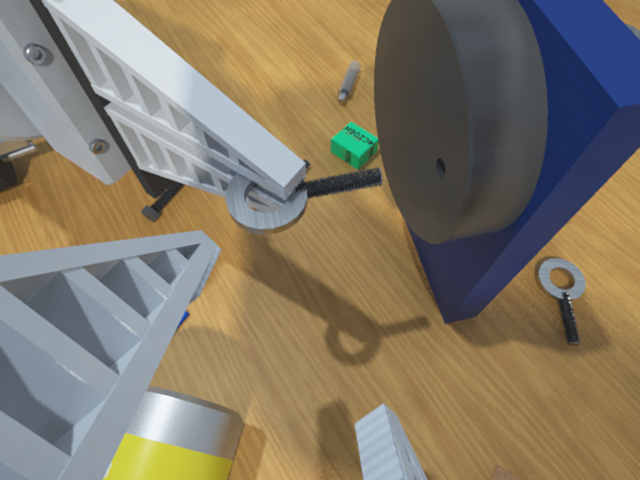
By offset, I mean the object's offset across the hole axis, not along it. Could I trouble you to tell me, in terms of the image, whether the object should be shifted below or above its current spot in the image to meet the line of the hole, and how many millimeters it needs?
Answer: Below, 0.9 mm
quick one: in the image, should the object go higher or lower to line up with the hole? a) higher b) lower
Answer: b
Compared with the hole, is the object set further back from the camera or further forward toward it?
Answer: Further forward
